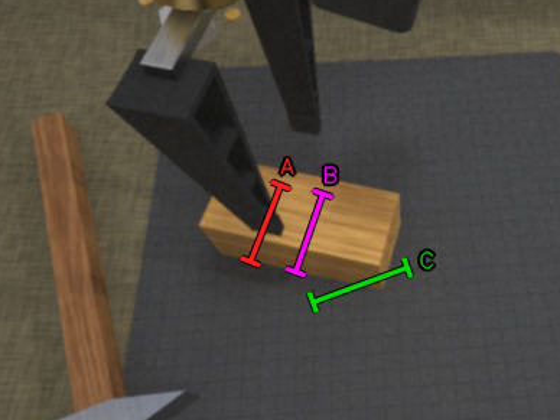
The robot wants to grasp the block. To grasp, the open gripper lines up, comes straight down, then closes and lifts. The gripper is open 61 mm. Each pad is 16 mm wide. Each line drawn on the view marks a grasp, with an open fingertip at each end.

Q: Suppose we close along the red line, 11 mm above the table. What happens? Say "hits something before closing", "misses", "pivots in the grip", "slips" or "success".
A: success
